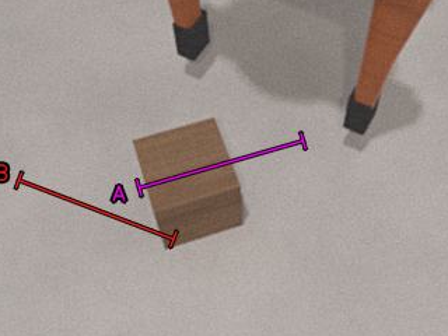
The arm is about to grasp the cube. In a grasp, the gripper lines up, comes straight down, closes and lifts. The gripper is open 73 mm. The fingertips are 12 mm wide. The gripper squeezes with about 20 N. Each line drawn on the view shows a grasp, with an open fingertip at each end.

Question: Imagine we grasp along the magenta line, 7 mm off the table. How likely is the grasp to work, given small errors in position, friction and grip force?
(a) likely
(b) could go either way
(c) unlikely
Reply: a
